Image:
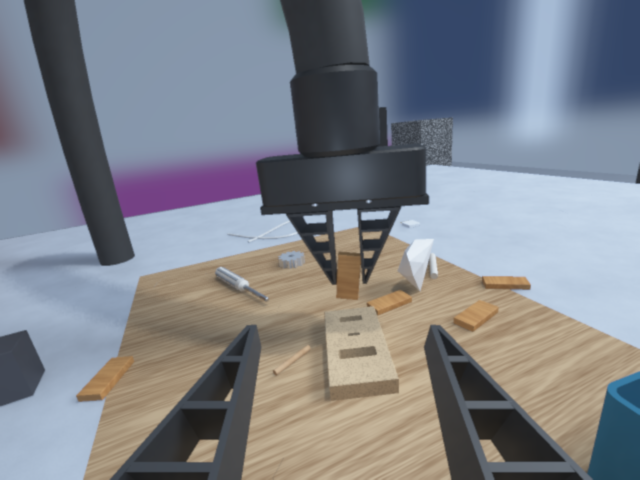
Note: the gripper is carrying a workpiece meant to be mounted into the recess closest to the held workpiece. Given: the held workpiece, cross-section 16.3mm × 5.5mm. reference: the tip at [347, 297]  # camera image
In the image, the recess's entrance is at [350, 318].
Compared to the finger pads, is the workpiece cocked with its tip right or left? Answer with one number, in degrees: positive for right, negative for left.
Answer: -8

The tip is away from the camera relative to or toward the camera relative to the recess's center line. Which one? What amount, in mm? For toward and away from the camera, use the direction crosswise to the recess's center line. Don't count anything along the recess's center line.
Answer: Away, 0.1 mm

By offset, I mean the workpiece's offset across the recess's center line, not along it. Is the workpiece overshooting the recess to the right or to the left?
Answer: left

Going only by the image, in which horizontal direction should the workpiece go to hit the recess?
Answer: Rightward

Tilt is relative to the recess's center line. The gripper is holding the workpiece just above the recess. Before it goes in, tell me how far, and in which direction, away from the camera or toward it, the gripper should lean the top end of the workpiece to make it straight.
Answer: 5 degrees, away from the camera

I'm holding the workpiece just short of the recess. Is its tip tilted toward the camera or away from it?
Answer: Away from the camera.

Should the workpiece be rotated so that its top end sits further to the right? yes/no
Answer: no

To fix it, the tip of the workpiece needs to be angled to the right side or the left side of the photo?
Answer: It needs to be angled to the right side.

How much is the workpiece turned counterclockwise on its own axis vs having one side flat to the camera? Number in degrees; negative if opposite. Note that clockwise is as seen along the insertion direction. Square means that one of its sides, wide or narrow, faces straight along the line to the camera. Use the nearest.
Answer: -1
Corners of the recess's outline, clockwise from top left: [338, 317], [361, 315], [362, 319], [339, 322]
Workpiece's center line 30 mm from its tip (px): [349, 261]
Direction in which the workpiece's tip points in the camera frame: [-0.03, 0.91, 0.41]
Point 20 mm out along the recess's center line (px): [348, 295]
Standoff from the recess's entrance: 18.4 mm
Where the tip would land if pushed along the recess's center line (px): [349, 318]
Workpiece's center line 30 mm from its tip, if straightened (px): [344, 260]
